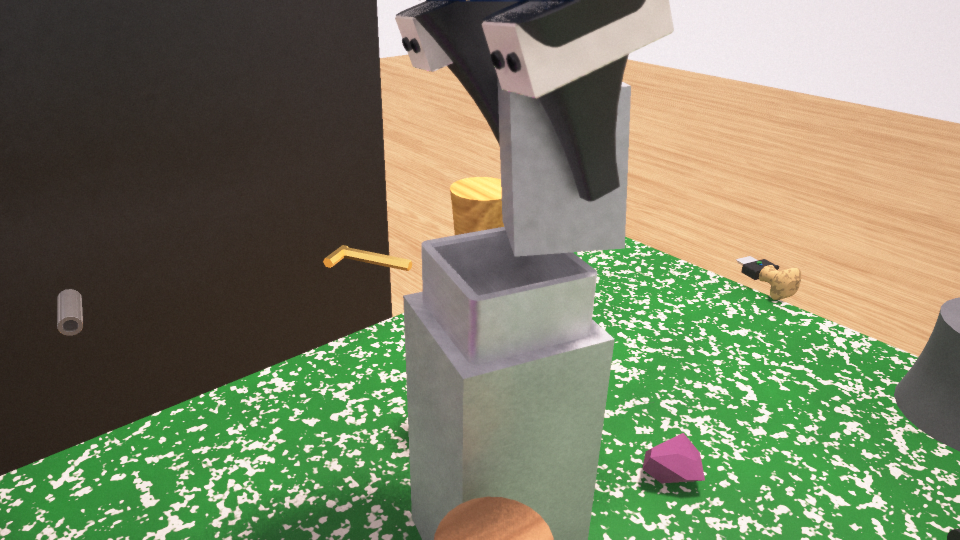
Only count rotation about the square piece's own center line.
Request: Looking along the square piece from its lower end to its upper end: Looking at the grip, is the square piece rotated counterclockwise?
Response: yes
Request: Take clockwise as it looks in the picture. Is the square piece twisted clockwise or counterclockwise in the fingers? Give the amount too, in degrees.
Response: clockwise, 20.2°
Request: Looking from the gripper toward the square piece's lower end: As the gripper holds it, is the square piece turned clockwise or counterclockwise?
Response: clockwise
